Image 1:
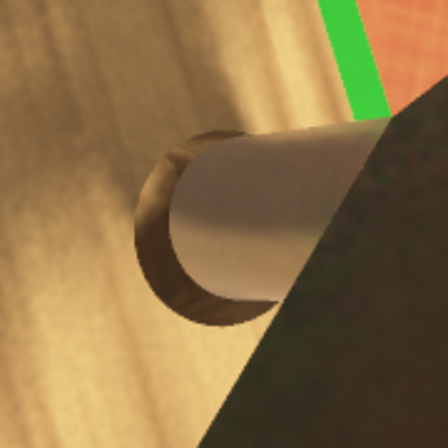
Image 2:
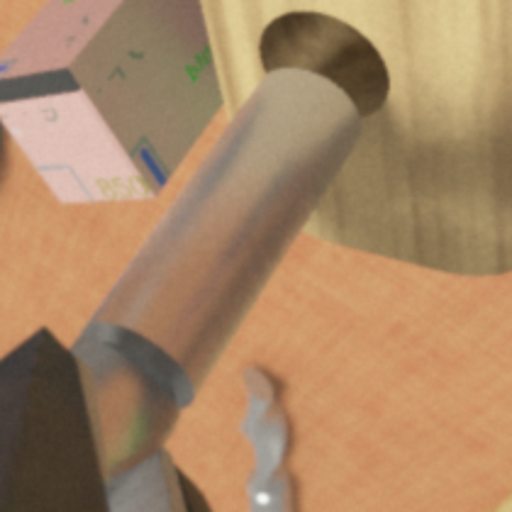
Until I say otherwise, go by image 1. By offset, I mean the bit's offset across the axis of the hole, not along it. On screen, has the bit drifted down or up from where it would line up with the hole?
Up
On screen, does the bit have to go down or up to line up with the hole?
Down
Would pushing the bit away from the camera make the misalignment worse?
No
